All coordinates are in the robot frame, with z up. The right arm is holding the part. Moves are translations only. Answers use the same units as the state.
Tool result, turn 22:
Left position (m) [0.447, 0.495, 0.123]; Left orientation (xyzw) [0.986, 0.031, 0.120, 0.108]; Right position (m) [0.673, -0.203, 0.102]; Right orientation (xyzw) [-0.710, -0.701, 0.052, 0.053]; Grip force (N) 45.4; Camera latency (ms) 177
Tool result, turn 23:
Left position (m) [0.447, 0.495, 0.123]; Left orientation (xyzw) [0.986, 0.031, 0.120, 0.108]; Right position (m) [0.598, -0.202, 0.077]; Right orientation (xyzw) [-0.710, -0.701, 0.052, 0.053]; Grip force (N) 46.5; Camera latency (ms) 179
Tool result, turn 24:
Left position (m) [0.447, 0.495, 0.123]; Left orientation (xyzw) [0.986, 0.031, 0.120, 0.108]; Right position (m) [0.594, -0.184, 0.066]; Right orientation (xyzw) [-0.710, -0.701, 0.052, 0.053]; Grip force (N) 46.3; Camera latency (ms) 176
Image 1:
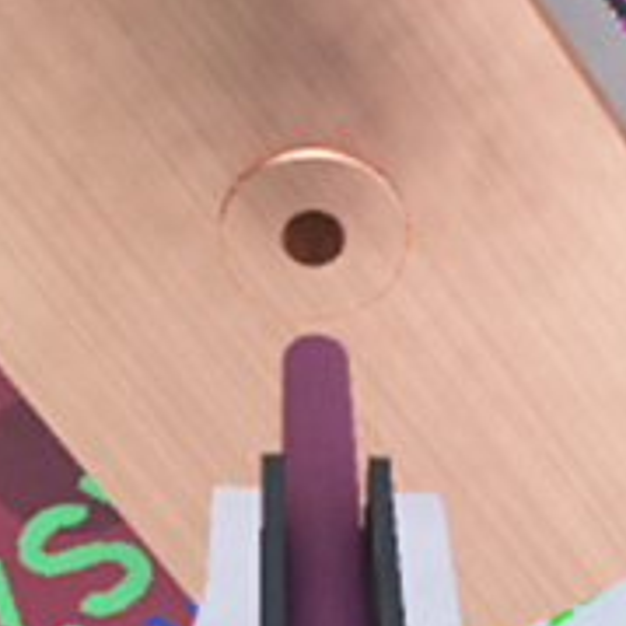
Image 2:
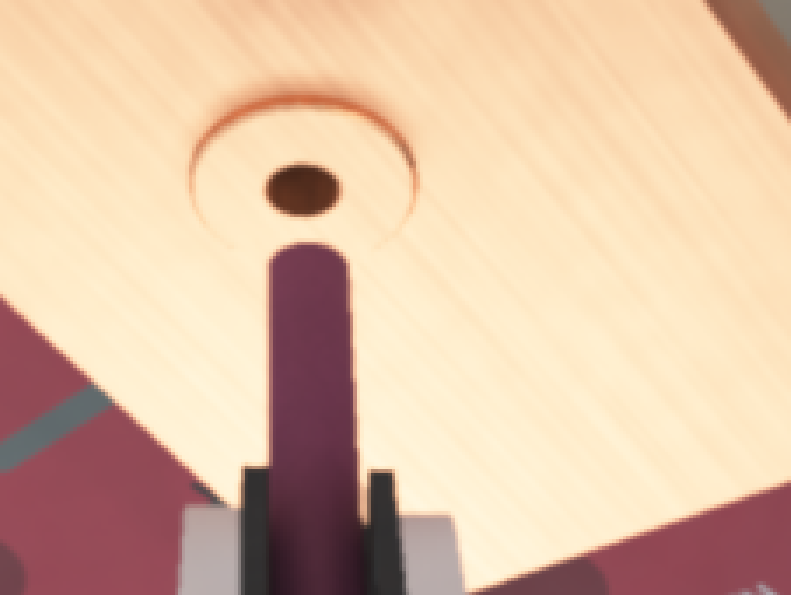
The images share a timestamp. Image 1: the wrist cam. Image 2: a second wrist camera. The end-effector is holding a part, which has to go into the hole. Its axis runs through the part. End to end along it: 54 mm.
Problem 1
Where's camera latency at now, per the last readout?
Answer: 176 ms
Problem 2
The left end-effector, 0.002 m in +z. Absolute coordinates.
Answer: [0.447, 0.495, 0.125]
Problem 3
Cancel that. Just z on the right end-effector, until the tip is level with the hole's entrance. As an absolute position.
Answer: [0.594, -0.184, 0.052]
